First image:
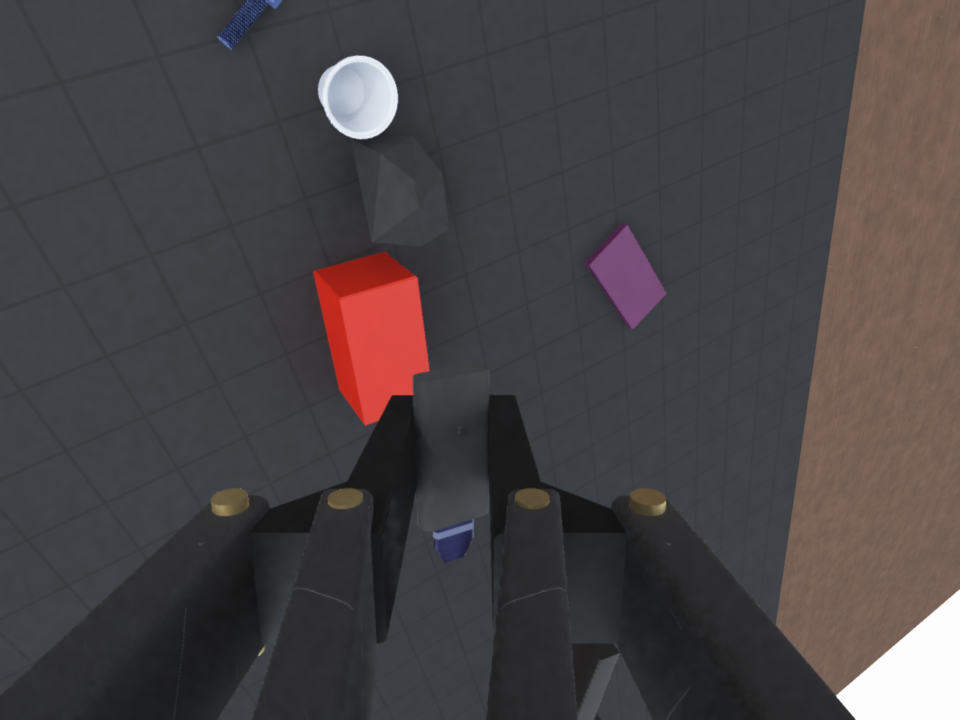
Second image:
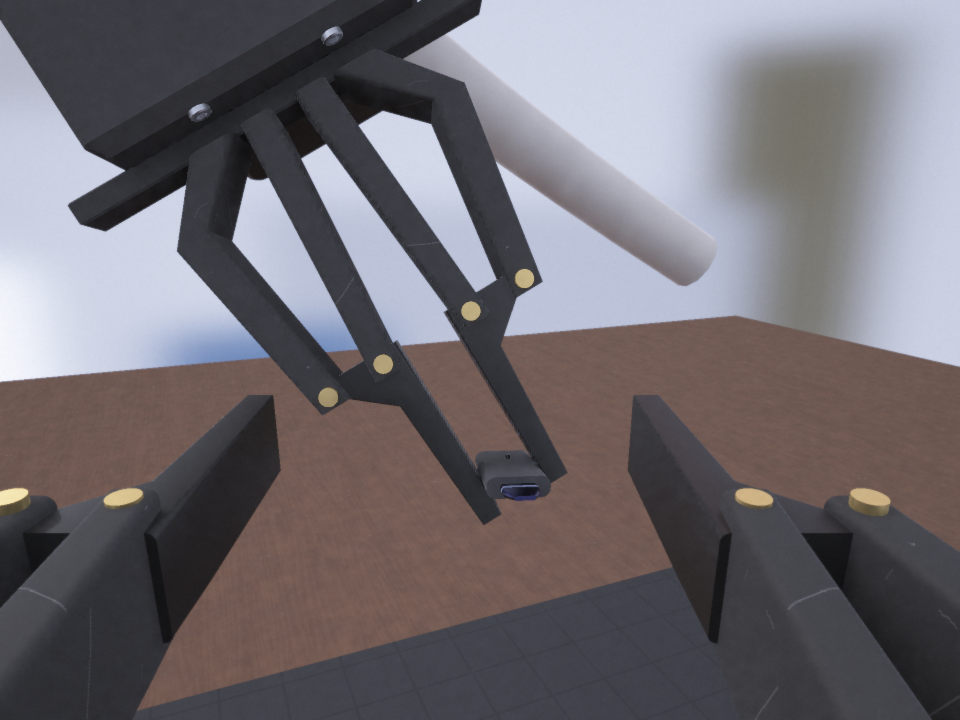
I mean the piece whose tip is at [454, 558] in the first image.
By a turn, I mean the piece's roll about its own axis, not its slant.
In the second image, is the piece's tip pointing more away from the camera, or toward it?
Toward

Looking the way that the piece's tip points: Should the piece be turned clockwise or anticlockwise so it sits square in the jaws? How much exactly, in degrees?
30 degrees clockwise
